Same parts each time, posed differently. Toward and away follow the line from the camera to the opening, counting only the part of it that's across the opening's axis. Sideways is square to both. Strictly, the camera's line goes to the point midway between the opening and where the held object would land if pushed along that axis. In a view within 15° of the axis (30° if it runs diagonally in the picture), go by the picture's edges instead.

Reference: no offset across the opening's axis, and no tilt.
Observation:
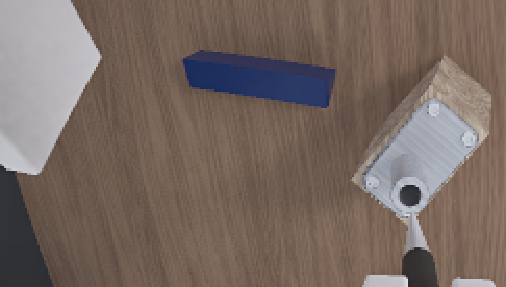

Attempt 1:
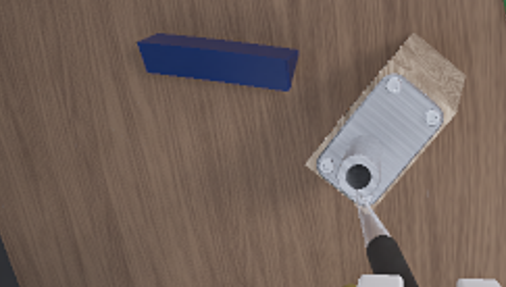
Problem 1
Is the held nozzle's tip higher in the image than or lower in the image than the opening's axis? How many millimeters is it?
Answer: lower, 4.4 mm
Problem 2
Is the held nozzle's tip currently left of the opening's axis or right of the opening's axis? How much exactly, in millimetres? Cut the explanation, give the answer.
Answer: left, 0.5 mm
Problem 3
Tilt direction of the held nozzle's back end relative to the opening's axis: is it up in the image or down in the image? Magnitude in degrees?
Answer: down, 5°
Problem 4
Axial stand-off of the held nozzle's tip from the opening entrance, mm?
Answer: Unclear when looking along the axis: roughly 0 to 9 mm. A side view would settle it.

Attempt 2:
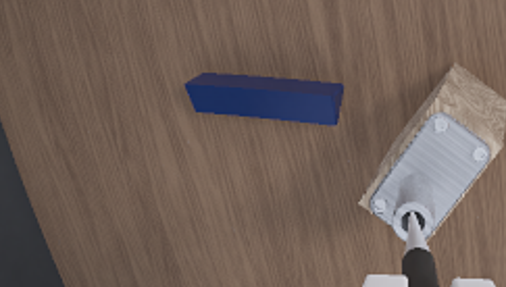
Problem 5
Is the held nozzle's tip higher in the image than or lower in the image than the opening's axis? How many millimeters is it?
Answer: higher, 5.0 mm
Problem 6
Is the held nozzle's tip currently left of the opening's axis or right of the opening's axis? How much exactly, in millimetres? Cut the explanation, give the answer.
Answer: left, 0.1 mm
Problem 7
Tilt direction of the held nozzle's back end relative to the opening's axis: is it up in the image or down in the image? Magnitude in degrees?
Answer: 0°
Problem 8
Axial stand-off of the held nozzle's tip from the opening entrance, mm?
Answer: Unclear from this far: roughly 0 to 12 mm. A closer look would help.

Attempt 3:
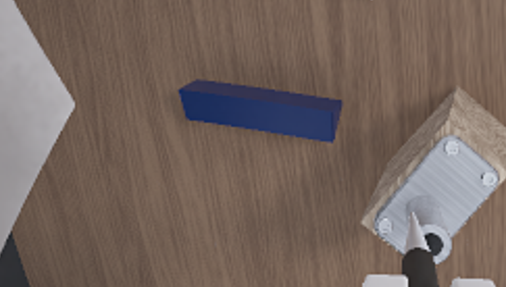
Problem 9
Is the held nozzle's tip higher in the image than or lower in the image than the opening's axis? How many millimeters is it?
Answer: higher, 11.5 mm
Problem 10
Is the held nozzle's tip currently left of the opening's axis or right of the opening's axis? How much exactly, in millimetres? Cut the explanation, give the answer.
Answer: left, 6.6 mm
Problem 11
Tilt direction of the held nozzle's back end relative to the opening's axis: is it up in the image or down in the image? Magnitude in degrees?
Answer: down, 2°
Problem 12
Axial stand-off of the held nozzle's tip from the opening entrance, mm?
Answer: Unclear from this far: roughly 0 to 6 mm. A closer look would help.

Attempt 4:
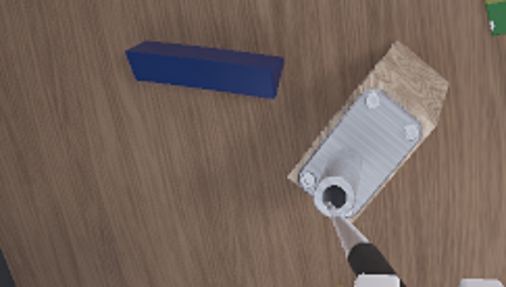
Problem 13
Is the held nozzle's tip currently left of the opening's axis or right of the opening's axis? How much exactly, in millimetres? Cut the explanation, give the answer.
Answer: left, 1.4 mm
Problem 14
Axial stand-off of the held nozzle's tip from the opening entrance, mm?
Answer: Unclear from this far: roughly 0 to 14 mm. A closer look would help.

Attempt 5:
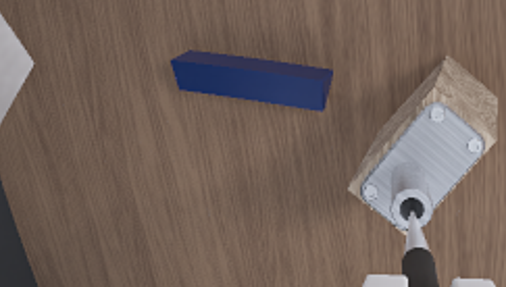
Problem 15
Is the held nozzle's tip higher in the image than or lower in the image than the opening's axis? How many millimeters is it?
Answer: higher, 0.1 mm
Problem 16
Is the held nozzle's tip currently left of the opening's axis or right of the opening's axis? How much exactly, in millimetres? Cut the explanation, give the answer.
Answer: 0.0 mm
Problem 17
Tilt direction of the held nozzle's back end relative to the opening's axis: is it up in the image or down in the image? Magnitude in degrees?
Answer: 0°
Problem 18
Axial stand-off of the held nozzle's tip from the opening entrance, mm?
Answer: Unclear when looking along the axis: roughly 0 to 11 mm. A side view would settle it.

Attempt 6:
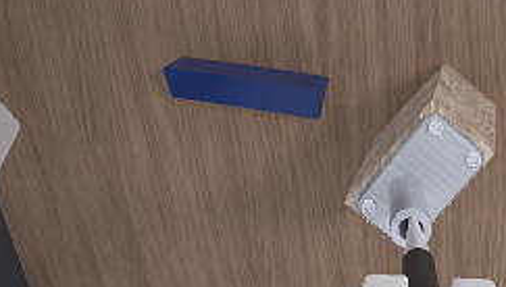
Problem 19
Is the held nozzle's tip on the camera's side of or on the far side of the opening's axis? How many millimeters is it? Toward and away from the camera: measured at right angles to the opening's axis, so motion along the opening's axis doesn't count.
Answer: camera's side, 5.6 mm
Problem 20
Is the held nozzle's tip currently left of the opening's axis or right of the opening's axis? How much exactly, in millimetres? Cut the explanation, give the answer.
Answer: right, 1.2 mm
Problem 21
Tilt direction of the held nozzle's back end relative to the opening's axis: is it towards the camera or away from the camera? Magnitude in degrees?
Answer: towards, 1°
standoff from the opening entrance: 0.2 mm

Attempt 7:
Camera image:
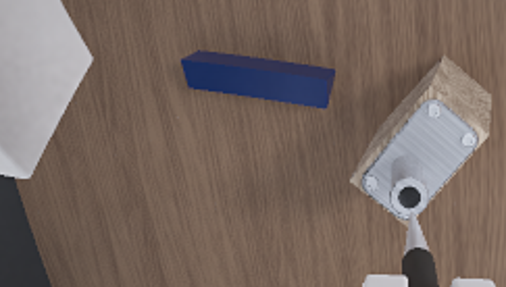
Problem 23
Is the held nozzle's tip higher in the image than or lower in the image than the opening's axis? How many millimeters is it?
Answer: higher, 0.1 mm
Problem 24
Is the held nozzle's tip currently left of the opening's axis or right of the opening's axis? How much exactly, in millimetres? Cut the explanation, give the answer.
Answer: right, 0.3 mm
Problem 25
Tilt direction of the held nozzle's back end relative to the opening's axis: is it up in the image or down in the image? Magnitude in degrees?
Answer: 0°
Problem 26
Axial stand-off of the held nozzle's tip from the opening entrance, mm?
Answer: Unclear when looking along the axis: roughly 6 to 31 mm. A side view would settle it.
